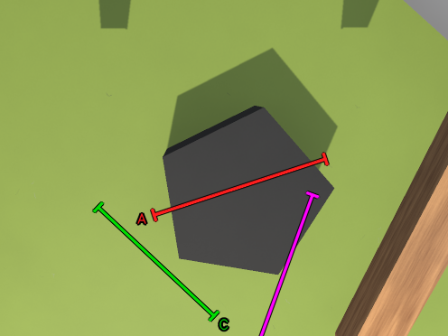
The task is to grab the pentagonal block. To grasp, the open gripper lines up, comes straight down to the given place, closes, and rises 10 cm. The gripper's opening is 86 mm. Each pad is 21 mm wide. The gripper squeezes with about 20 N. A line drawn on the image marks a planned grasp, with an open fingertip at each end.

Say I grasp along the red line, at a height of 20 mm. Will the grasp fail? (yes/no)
no
